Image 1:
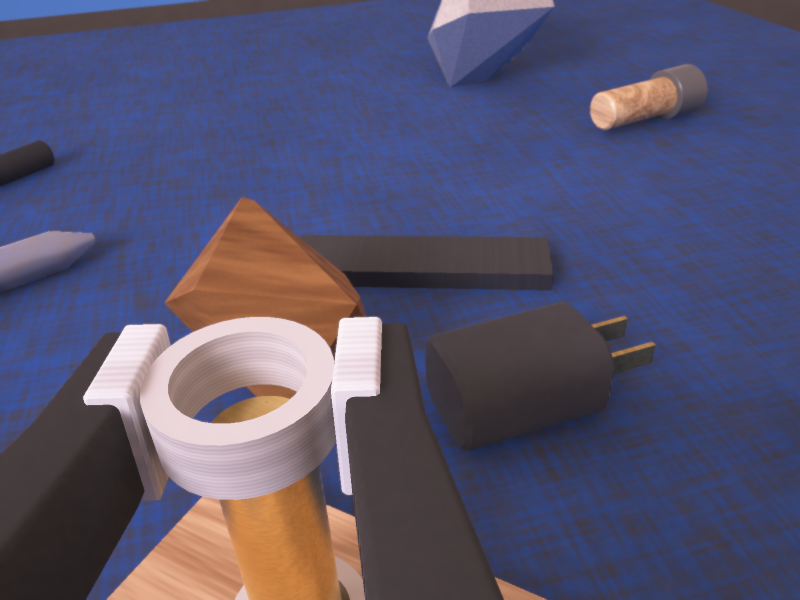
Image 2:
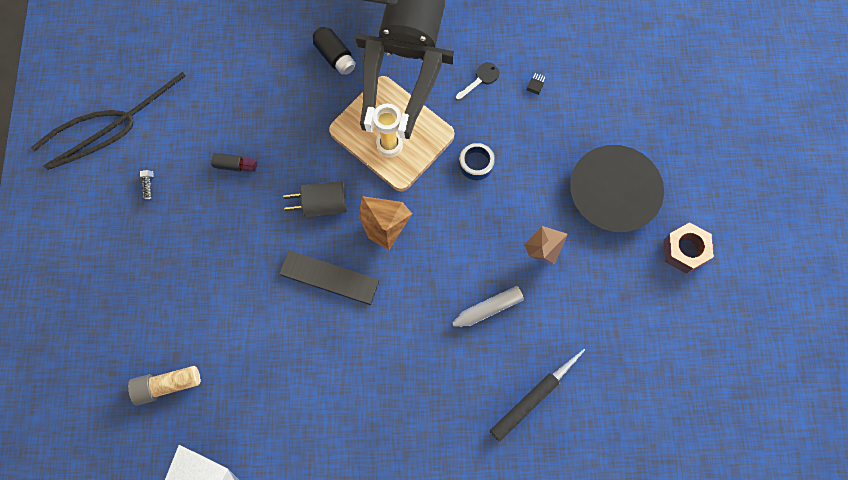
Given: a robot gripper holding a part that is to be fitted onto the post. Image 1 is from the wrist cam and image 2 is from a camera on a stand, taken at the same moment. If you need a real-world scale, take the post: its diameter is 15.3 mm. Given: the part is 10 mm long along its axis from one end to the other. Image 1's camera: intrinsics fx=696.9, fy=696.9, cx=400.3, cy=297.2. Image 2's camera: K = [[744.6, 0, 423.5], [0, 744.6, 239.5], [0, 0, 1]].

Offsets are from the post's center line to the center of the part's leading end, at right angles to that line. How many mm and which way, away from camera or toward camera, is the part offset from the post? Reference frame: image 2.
1 mm toward the camera.
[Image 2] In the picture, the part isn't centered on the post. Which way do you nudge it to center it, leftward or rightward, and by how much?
Leftward, 1 mm
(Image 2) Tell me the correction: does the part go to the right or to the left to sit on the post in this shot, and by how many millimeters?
To the left, 1 millimeter
